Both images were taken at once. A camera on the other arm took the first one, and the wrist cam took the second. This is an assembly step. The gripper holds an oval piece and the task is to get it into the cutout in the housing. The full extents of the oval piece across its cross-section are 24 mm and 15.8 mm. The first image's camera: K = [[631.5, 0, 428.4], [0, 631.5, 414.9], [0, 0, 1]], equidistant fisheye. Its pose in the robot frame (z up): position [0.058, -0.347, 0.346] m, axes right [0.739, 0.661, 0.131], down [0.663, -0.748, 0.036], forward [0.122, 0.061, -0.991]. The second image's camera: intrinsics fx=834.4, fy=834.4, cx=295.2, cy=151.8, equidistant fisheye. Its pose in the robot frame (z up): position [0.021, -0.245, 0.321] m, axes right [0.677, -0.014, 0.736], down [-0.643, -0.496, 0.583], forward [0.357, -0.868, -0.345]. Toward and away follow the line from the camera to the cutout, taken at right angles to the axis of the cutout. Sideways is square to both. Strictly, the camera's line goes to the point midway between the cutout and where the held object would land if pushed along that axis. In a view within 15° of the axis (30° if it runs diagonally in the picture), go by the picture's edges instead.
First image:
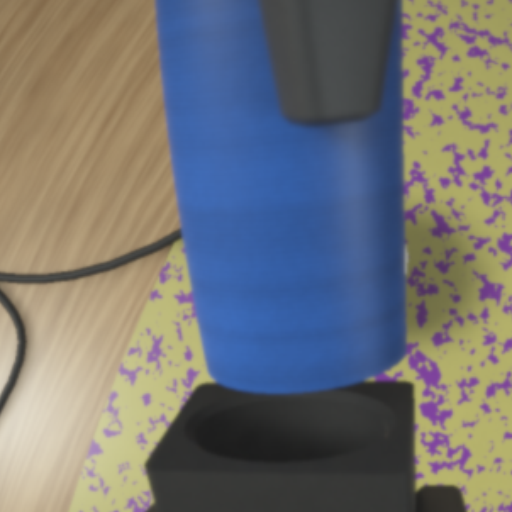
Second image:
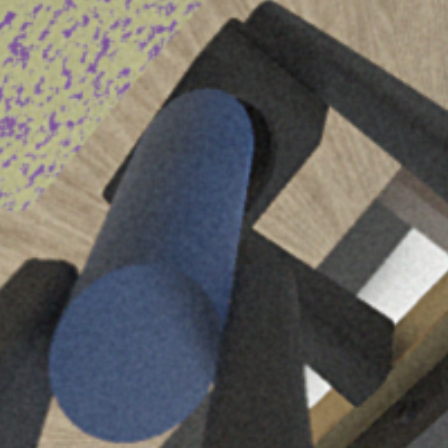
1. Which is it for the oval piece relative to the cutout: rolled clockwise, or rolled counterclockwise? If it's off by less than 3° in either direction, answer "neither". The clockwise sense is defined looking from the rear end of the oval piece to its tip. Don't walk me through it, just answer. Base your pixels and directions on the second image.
Counterclockwise

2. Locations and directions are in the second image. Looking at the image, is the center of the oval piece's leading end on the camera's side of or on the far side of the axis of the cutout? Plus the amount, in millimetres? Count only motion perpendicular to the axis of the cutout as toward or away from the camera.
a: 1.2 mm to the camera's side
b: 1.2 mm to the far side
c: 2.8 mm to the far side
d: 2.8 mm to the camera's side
d

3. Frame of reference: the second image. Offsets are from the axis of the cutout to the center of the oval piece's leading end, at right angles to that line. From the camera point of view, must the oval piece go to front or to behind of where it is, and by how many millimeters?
To behind, 2.8 mm

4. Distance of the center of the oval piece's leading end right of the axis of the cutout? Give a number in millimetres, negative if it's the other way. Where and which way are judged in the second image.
-2.4

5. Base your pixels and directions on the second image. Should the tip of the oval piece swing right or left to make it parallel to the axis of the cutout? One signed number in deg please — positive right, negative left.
+6

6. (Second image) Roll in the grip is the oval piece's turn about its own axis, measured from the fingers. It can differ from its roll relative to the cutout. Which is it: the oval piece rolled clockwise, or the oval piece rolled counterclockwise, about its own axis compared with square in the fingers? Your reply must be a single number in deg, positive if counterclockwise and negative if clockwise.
-26
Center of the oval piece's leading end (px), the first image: (306, 355)
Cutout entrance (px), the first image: (287, 421)
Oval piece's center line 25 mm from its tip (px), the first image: (286, 145)
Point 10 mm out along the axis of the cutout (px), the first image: (278, 344)
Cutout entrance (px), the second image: (207, 168)
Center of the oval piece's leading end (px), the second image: (190, 164)
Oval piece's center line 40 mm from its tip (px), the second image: (138, 339)
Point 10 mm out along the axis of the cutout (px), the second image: (192, 195)
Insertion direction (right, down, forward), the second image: [0.11, -0.36, 0.92]
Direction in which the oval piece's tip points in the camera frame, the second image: [0.02, -0.42, 0.91]
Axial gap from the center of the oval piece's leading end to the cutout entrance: 7.4 mm
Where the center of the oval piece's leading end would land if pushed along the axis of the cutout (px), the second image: (201, 145)
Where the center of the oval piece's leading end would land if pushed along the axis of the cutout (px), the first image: (311, 410)
